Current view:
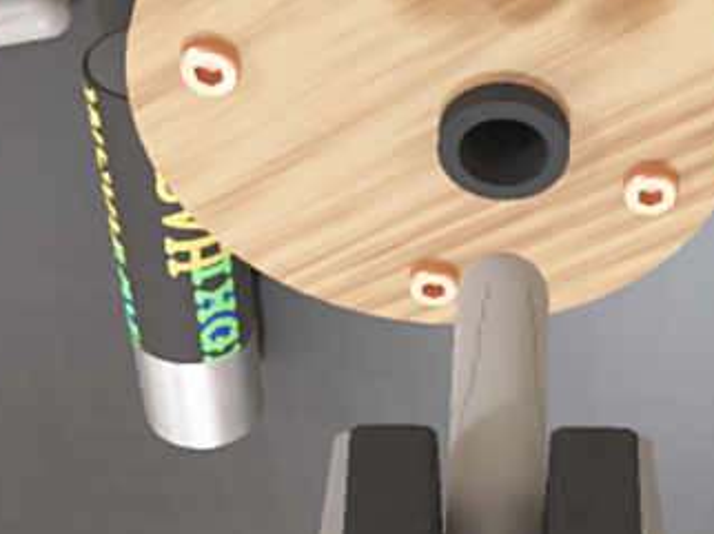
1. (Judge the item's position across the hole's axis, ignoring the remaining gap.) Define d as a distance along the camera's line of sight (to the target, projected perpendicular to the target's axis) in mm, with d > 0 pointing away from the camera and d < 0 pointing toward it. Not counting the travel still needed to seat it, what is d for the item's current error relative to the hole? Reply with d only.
-4.7

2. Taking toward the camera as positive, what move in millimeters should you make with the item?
-4.7 mm

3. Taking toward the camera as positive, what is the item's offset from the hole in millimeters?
4.7 mm

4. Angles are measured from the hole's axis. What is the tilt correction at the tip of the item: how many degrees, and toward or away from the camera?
10° away from the camera

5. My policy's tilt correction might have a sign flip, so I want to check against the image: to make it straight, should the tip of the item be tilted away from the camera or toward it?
The tip should be tilted away from the camera.
